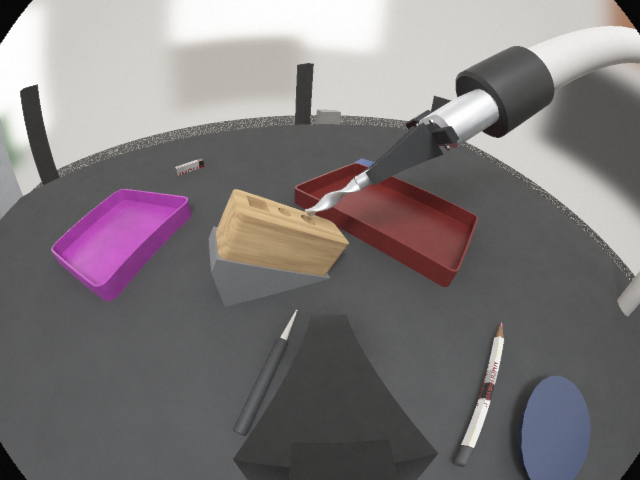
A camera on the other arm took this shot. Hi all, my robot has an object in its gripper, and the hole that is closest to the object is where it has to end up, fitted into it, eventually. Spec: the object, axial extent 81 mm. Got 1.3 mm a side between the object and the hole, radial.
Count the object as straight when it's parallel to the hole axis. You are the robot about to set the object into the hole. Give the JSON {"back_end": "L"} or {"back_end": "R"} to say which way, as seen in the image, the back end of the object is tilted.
{"back_end": "R"}
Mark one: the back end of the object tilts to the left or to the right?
right
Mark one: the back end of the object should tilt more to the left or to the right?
left
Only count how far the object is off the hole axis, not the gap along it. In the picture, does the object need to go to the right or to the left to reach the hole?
It needs to go to the right.
